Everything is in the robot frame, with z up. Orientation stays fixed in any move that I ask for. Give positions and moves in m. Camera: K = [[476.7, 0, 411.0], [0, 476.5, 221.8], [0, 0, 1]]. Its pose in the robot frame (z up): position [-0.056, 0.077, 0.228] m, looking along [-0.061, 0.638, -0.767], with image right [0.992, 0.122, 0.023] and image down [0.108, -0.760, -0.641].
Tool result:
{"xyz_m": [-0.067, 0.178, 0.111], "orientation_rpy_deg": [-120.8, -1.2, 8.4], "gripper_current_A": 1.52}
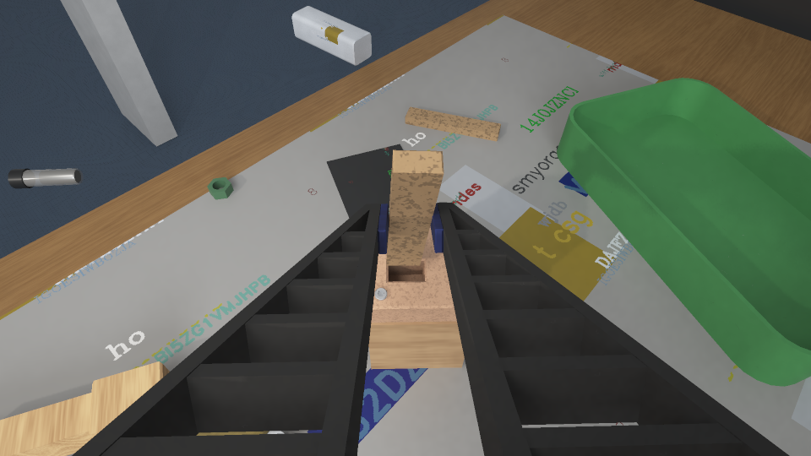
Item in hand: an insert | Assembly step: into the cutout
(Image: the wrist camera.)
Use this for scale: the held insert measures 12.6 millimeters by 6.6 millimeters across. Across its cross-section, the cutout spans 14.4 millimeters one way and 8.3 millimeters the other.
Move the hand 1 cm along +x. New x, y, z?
[-0.057, 0.178, 0.111]

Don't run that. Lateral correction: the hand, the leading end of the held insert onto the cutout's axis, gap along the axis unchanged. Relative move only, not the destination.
[0.002, -0.002, -0.001]
